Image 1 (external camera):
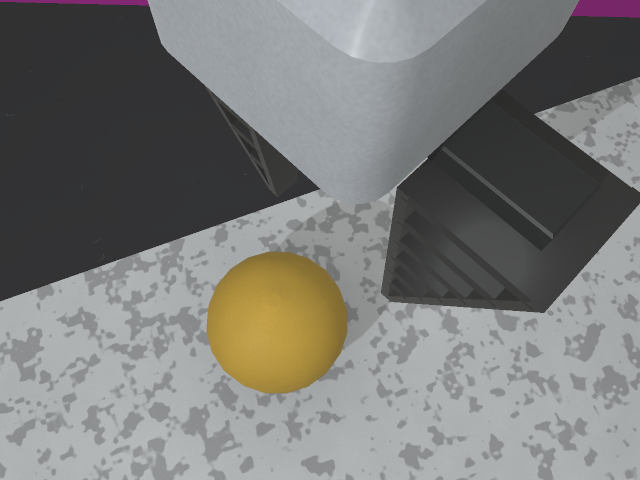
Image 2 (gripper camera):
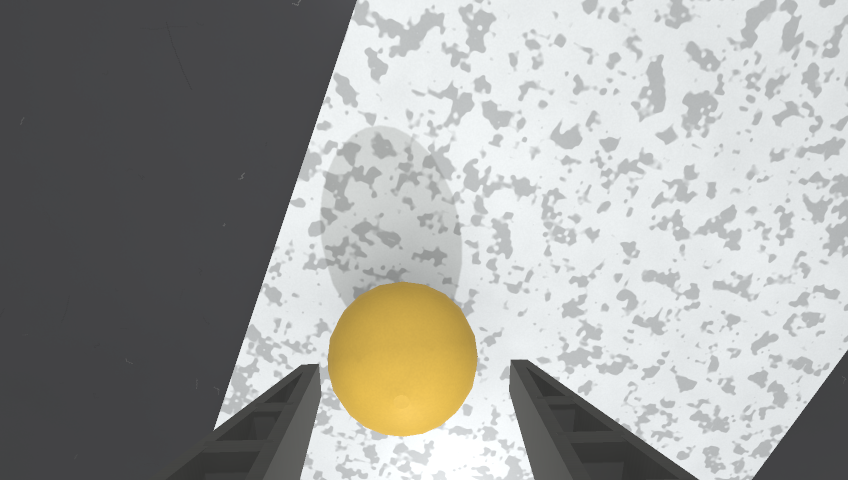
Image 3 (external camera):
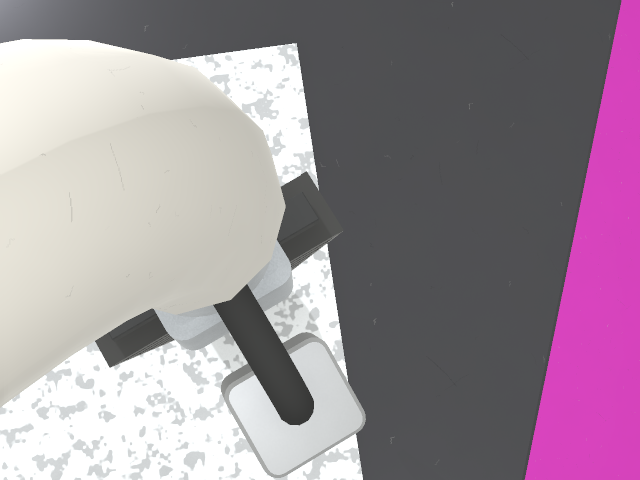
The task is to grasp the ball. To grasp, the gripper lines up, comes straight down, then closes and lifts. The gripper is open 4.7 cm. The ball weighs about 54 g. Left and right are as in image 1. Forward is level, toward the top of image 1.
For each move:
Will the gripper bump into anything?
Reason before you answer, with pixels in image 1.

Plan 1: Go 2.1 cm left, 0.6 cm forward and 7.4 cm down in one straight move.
Path of the gripper's tip: (337, 234) to (282, 289)
Height above the table: 8.1 cm to 0.6 cm
After 4.2 cm, a finger hits the ball at (339, 317).
Answer: Yes.
